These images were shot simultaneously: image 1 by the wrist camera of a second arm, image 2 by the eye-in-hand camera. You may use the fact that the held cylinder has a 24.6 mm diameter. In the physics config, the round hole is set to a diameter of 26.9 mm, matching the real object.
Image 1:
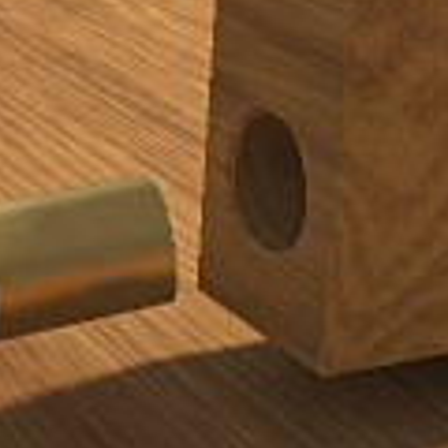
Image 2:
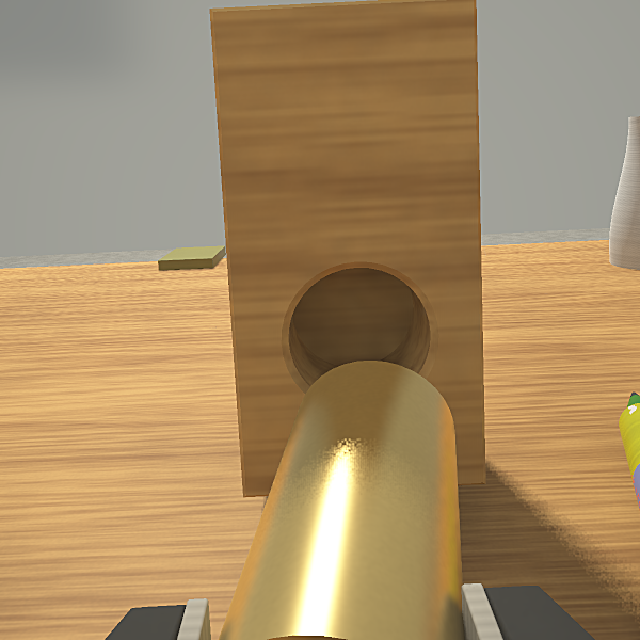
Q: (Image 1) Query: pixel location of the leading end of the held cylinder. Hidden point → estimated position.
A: x=156, y=238

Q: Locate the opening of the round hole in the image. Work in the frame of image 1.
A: x=264, y=183

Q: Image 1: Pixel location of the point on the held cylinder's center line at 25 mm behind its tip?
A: x=24, y=266

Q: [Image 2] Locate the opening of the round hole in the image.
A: x=360, y=339

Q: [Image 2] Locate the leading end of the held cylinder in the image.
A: x=374, y=431

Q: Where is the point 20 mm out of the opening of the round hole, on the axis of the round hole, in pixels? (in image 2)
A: x=368, y=375

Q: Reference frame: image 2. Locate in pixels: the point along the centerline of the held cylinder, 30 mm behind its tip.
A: x=353, y=579

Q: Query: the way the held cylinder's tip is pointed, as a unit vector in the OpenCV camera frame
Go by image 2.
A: [0.15, -0.29, 0.95]

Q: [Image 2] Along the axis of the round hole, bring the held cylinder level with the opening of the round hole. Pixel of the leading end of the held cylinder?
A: x=363, y=380

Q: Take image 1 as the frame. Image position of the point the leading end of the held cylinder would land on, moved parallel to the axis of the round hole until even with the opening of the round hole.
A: x=263, y=223

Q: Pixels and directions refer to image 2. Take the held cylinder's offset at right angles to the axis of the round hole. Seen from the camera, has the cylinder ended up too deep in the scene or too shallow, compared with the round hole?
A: Too deep

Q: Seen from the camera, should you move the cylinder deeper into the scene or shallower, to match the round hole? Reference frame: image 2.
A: Shallower

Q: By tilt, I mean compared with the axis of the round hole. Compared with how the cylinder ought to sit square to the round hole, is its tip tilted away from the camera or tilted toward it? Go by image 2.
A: Toward it

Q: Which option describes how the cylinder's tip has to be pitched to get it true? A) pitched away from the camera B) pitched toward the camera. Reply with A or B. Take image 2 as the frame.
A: A

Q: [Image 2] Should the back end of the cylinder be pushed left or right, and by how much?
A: Right, 12°

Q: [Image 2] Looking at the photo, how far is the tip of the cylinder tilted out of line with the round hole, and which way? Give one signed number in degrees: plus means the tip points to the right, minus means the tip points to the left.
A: 12°

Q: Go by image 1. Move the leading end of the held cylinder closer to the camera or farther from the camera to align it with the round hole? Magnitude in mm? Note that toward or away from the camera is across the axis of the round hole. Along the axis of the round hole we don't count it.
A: closer, 3 mm

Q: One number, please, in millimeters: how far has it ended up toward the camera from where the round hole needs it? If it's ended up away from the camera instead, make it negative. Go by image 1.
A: -3 mm
